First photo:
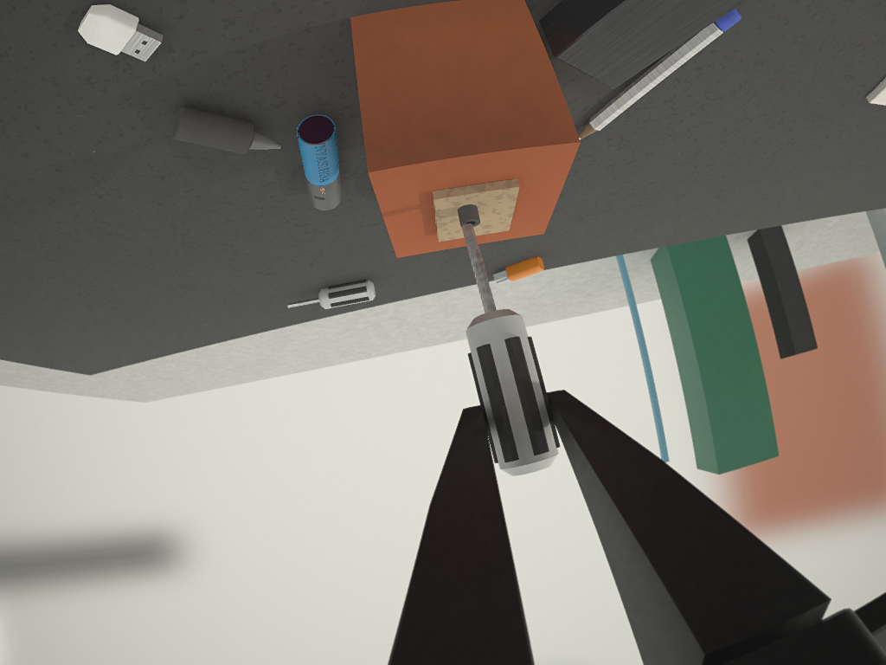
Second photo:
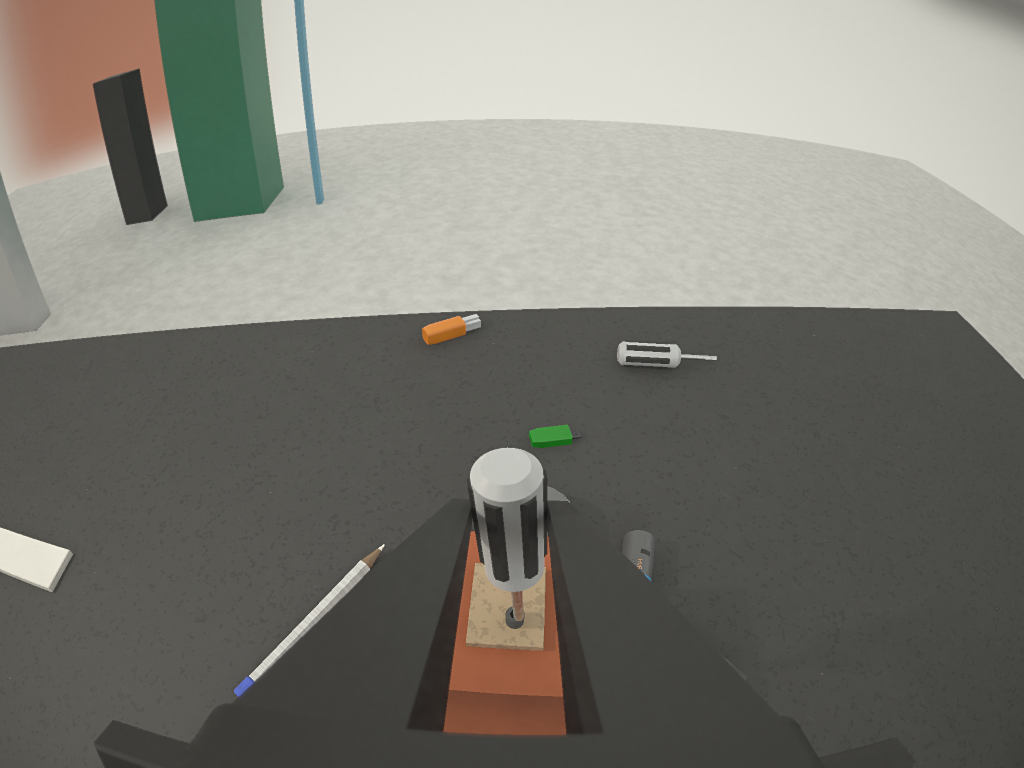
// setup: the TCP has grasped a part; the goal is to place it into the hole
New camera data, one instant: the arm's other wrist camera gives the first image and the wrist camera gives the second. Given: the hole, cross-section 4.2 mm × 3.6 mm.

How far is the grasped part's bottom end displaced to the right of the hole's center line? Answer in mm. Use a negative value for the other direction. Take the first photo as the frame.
-1.3
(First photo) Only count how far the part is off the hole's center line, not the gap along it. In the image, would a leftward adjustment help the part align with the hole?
No
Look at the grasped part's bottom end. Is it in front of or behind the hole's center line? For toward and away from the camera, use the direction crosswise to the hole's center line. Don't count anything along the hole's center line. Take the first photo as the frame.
in front
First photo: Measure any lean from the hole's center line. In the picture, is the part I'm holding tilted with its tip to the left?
Yes
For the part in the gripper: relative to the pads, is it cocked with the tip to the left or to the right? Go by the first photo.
left
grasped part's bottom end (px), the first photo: [466, 225]
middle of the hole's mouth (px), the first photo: [470, 223]
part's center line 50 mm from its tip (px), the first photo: [505, 367]
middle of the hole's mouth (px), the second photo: [515, 614]
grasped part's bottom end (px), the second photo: [518, 617]
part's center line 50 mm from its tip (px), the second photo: [512, 540]
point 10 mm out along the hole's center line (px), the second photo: [515, 601]
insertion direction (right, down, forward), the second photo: [-0.02, 0.78, 0.63]
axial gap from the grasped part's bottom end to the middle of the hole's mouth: 1.3 mm
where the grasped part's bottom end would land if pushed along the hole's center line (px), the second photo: [518, 618]
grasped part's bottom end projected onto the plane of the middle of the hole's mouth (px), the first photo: [466, 221]
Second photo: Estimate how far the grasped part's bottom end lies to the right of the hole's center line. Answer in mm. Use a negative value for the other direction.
1.5
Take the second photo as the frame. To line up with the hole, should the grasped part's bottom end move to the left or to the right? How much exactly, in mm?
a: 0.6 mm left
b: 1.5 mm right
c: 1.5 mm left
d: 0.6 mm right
c
